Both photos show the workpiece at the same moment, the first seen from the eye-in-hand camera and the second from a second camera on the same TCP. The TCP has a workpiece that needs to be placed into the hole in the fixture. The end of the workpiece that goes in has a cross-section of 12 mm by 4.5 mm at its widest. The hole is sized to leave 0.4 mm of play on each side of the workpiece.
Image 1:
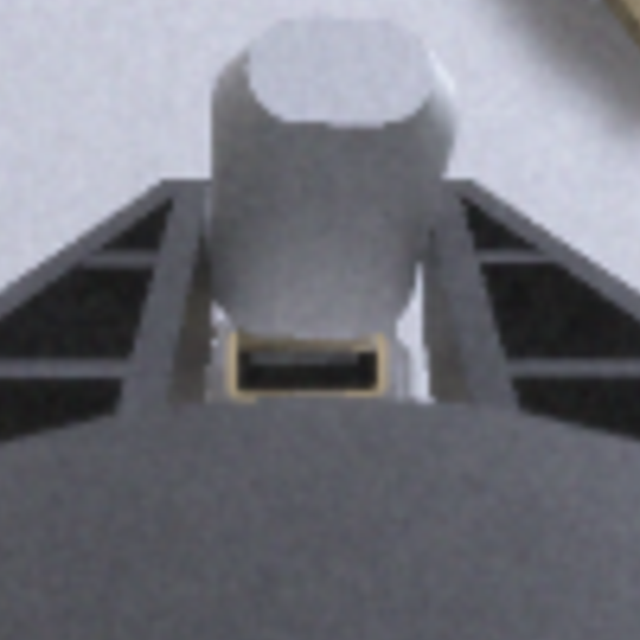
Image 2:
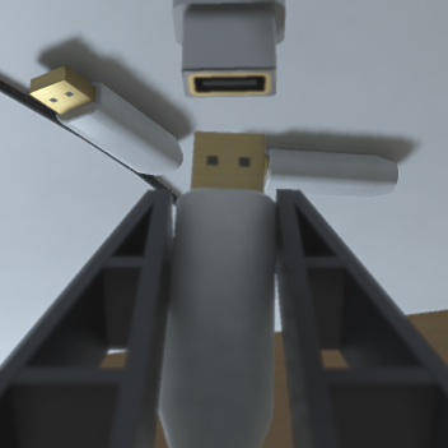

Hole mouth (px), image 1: (306, 363)
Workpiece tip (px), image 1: (305, 325)
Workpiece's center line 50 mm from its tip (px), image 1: (338, 80)
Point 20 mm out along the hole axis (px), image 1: (305, 291)
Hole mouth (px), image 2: (229, 84)
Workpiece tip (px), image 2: (229, 138)
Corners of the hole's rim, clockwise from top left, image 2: (192, 76), (265, 75), (265, 91), (194, 92)
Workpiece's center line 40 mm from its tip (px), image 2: (217, 375)
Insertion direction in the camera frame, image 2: [0.00, -0.87, 0.50]
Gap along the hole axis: 11.1 mm
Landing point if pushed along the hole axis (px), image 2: (229, 84)
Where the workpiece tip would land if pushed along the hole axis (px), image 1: (306, 363)
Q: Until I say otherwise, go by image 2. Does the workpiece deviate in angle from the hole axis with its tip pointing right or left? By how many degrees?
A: Right, 3 deg
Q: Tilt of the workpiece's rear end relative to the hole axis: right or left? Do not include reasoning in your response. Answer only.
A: Left
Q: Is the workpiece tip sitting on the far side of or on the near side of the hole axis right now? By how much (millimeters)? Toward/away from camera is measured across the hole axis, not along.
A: 0.0 mm
